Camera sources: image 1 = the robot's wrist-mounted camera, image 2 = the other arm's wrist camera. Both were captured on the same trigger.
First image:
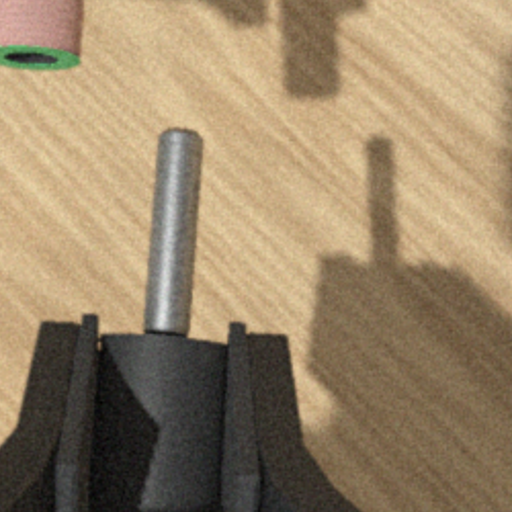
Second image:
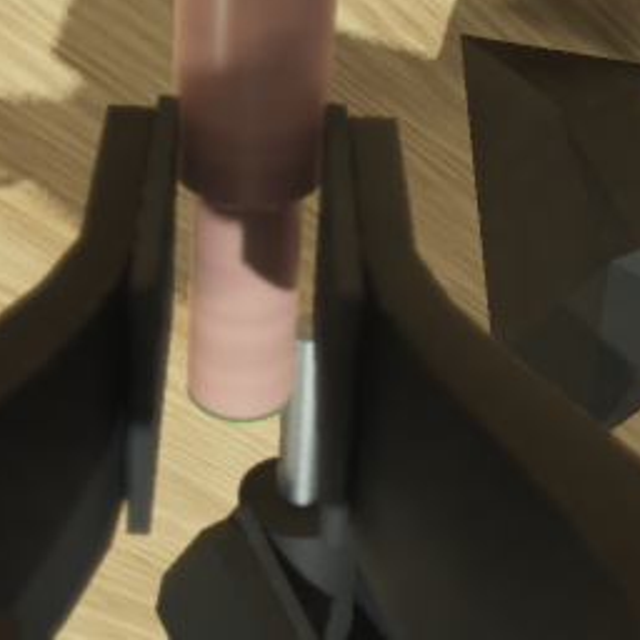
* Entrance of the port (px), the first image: [31, 58]
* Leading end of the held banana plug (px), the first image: [181, 131]
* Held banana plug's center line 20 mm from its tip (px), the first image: [163, 364]
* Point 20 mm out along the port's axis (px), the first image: [14, 303]
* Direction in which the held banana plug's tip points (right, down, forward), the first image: [0.09, -0.97, 0.22]
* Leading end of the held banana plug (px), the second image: [308, 322]
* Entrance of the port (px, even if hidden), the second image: [239, 386]
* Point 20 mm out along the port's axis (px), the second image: [231, 584]
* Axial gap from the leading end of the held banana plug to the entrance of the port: 4 mm
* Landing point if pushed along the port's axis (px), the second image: [311, 283]
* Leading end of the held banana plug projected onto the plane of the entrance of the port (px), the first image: [183, 86]
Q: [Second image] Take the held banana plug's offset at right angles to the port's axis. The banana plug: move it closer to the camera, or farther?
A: Closer
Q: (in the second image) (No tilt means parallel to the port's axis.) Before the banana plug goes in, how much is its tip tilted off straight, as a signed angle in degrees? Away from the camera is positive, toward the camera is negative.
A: +3°
